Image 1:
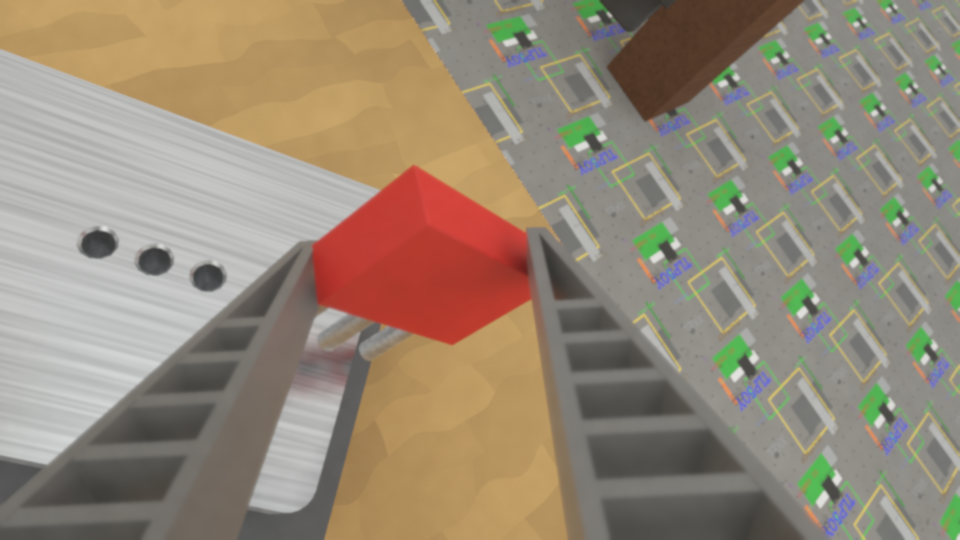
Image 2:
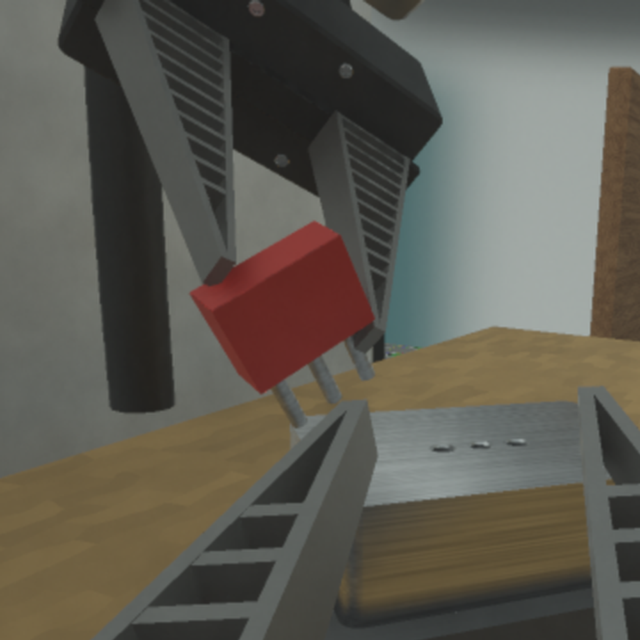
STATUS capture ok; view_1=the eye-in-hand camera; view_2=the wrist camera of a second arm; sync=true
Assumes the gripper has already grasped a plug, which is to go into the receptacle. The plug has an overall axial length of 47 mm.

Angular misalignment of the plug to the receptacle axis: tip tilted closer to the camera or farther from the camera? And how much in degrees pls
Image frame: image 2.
Farther, 29 degrees
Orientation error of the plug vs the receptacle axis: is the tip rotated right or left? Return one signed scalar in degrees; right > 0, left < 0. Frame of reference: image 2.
17
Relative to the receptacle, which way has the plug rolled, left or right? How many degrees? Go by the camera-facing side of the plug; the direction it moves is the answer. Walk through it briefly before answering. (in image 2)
Across its tip, its midline runs from (293, 426) to (373, 371)
Matched to the receptacle, that would run from (288, 419) to (379, 377)
So it's rolled about 16° right
Answer: Right, 16 degrees
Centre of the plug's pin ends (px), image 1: (325, 341)
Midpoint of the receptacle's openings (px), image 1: (154, 259)
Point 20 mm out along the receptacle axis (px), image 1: (146, 221)
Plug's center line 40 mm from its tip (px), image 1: (461, 250)
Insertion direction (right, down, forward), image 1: [-0.39, 0.37, 0.84]
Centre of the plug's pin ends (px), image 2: (334, 398)
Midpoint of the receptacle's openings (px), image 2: (480, 445)
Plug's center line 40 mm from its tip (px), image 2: (277, 286)
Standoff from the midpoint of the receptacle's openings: 14.2 mm
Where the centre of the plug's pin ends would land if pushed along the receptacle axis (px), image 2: (335, 444)
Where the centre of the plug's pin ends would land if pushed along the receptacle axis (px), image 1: (315, 356)
